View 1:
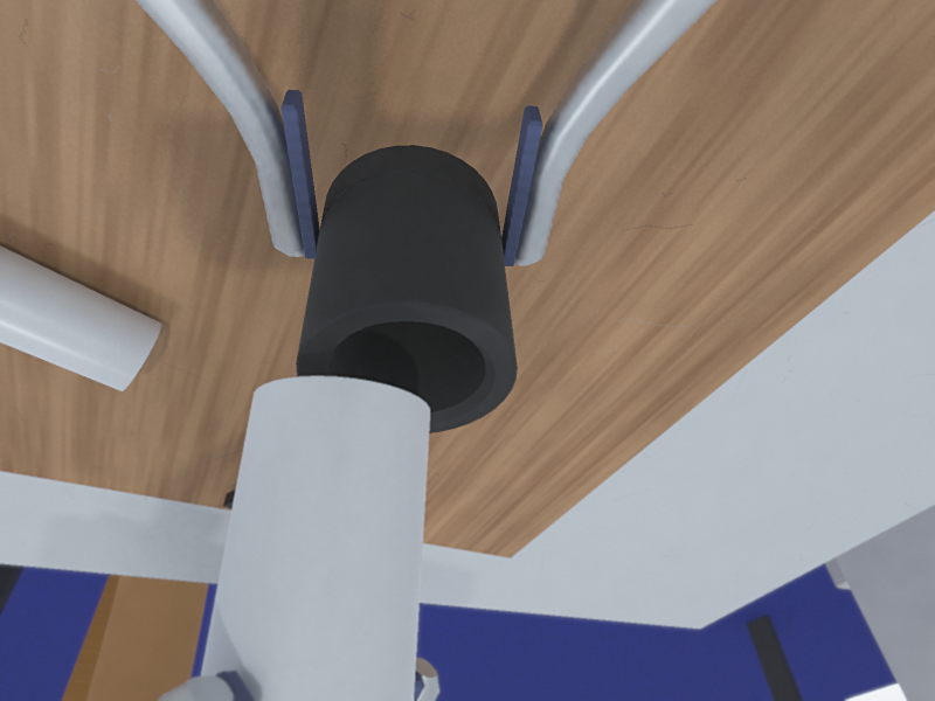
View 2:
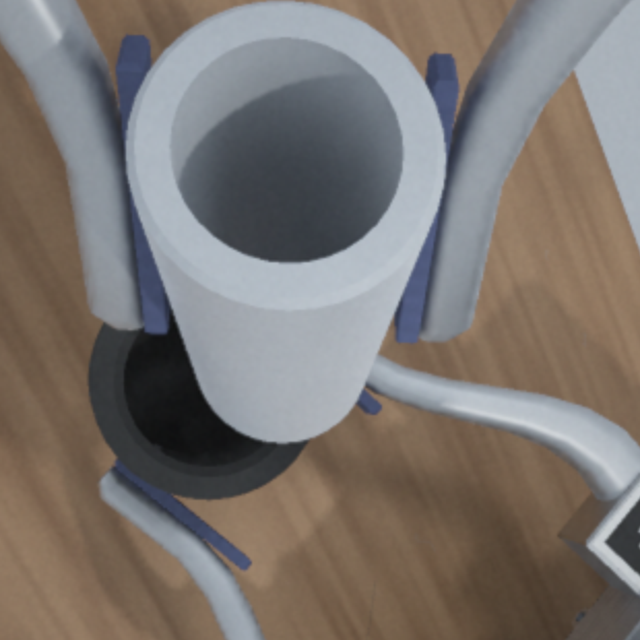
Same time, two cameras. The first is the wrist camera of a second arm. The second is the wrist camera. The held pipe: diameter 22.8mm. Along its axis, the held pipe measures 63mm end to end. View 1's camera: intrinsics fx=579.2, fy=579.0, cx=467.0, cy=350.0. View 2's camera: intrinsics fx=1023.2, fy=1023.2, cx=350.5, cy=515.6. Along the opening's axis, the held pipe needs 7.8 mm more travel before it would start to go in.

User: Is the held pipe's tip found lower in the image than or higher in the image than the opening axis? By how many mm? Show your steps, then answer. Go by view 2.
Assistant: Tip at (282,356), opening at (209,383)
Gap along the axis ≈ 7.8 mm
Pushed straight in, it lands at (271,357)
Its miss has a component of 26.0 px toward the top of the picture
Scale that way ≈ 7.33 px/mm
Offset = 26.0 / 7.33 = 3.5 mm
Answer: 3.5 mm higher
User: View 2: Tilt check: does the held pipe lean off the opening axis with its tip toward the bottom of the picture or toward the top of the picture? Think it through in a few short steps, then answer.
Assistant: Tip at (282,356)
50 mm back along its center line: (285,215)
If it were straight, that would be at (391,347)
The difference has a component of 130.9 px toward the top of the picture
At about 12.22 px/mm, that's 130.9 / 12.22 = 10.7 mm
Its tail end leans asin(10.7 / 50) = 12° that way, so its tip points toward the bottom of the picture
Answer: Down
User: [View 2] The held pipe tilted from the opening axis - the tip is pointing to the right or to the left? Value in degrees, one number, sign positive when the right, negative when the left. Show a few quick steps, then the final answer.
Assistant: Tip at (282,356)
50 mm back along its center line: (285,215)
If it were straight, that would be at (391,347)
The difference has a component of 99.6 px to the left
At about 11.62 px/mm, that's 99.6 / 11.62 = 8.6 mm
Its tail end leans asin(8.6 / 50) = 10° that way, so its tip points to the right
Answer: 10
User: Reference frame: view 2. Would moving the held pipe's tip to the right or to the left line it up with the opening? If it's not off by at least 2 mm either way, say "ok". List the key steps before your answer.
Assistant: Tip at (282,356), opening at (209,383)
Gap along the axis ≈ 7.8 mm
Pushed straight in, it lands at (271,357)
Its miss has a component of 62.4 px to the right
Scale that way ≈ 7.22 px/mm
Offset = 62.4 / 7.22 = 8.6 mm
Answer: Left
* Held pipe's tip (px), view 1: (344,407)
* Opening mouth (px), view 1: (408,379)
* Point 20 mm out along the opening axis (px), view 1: (405,508)
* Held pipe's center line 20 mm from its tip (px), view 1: (324,569)
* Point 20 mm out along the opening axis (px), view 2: (229,385)
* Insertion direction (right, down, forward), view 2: [-0.25, -0.13, 0.96]
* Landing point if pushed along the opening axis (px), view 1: (349,360)
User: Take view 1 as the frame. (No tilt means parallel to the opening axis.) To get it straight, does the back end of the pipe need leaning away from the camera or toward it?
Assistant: Toward the camera
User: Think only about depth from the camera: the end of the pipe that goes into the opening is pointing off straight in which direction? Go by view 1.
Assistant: Toward the camera
